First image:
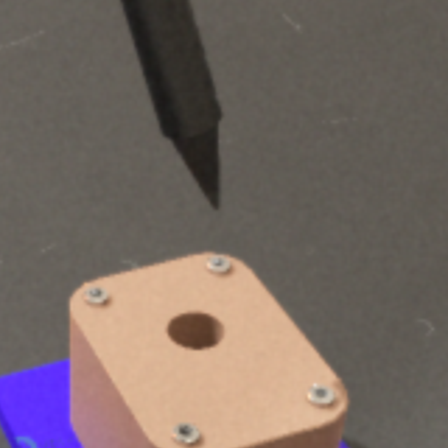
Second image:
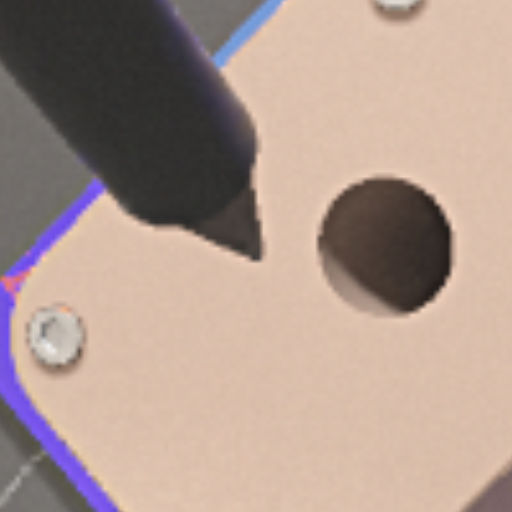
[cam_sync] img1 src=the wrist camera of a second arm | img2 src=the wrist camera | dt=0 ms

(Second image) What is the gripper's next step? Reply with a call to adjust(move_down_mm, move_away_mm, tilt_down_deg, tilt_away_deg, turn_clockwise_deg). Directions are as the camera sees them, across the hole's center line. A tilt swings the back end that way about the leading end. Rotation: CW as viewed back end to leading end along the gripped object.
adjust(-1.9, 0.0, 20, -2, 0)
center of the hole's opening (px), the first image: (195, 330)
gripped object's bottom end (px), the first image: (216, 208)
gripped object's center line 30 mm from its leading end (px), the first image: (166, 37)
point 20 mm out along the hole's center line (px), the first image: (203, 238)
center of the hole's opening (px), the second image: (385, 246)
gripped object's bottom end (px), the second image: (256, 254)
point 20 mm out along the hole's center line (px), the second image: (294, 231)
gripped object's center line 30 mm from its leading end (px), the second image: (96, 45)
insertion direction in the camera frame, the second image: [0.50, 0.21, 0.84]
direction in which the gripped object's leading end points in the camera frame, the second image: [0.44, 0.53, 0.72]
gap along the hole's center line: 26.6 mm
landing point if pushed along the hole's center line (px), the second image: (382, 272)
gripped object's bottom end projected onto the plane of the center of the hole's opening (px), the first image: (205, 334)

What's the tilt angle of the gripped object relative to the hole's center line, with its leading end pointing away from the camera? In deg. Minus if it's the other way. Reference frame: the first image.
-6.9
